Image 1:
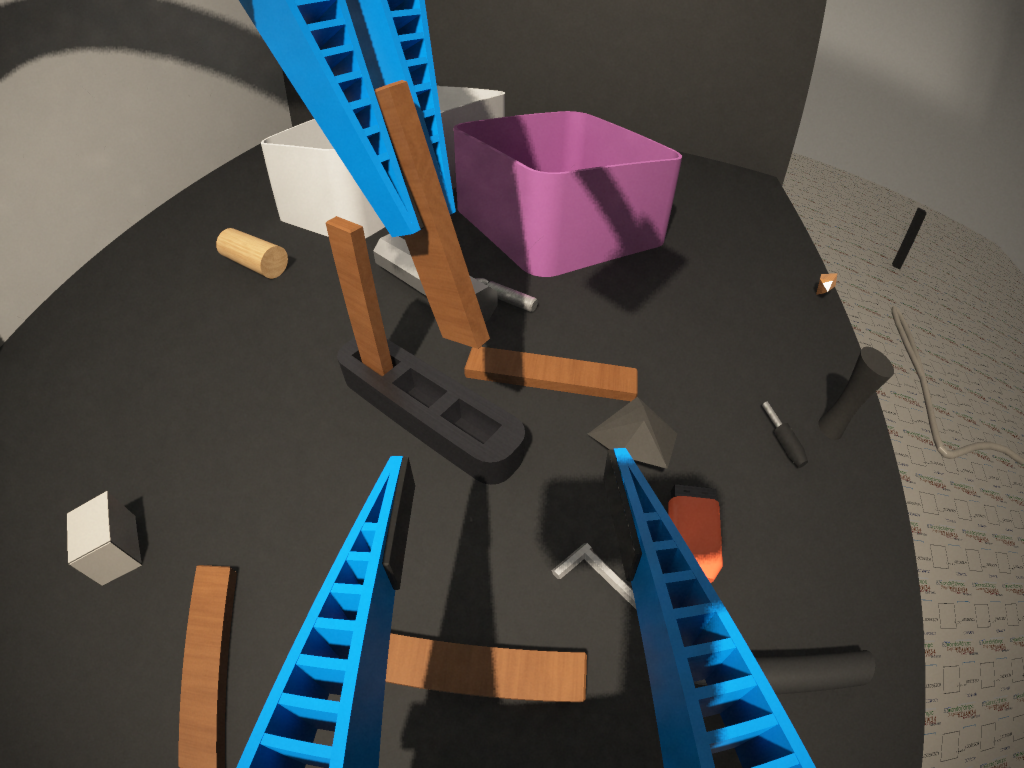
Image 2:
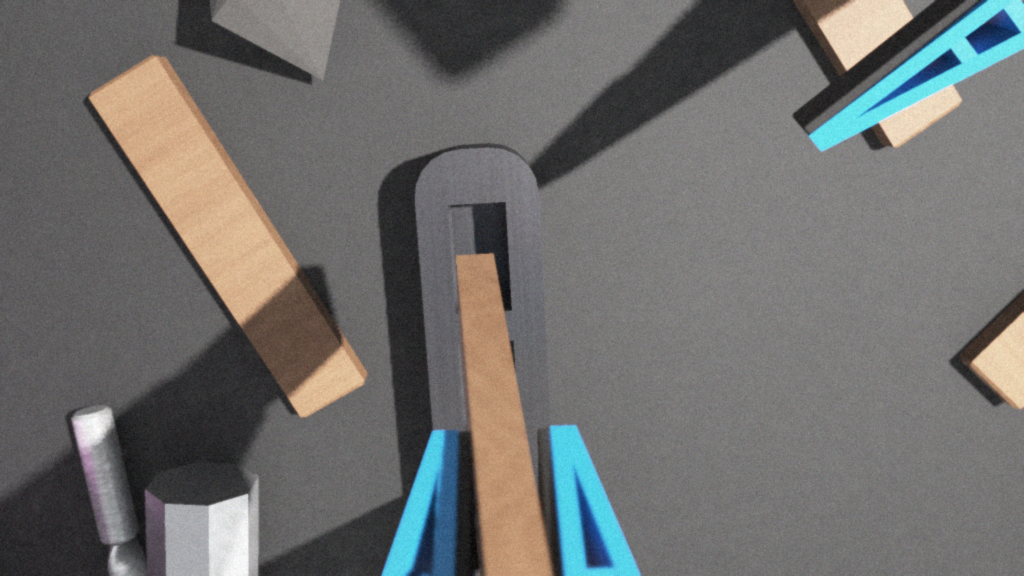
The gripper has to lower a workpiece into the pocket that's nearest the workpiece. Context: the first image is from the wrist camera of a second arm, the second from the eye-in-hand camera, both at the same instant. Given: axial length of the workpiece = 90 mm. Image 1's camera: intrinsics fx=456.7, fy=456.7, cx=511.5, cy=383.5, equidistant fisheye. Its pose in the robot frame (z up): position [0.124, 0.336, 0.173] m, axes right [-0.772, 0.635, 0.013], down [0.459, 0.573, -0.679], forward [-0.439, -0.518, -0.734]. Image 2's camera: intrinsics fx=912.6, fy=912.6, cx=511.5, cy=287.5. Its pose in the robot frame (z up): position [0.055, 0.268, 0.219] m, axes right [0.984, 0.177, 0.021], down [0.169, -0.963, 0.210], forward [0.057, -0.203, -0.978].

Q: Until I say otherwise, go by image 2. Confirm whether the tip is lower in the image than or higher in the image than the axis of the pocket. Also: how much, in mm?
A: Higher, 1 mm

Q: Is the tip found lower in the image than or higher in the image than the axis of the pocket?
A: Higher

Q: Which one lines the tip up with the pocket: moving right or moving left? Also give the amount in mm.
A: 0 mm

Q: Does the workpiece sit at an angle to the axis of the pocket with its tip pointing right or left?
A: Left

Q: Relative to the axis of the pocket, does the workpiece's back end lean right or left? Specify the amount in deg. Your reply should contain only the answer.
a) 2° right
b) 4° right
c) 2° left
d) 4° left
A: b

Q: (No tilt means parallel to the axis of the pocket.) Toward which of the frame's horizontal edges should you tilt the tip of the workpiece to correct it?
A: Toward the bottom edge

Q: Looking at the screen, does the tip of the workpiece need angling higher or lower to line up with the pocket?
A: Lower

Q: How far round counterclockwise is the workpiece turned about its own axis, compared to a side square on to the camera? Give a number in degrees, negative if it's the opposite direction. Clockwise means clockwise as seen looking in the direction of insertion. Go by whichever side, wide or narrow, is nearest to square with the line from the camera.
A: -5
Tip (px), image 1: (466, 339)
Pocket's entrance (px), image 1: (470, 420)
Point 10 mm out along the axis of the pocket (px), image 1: (469, 405)
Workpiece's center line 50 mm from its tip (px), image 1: (420, 210)
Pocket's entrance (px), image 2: (480, 258)
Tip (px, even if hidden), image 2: (476, 300)
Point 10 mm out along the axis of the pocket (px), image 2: (479, 267)
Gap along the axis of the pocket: 47 mm
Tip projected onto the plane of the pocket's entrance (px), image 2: (479, 253)
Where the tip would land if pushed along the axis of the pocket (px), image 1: (472, 421)
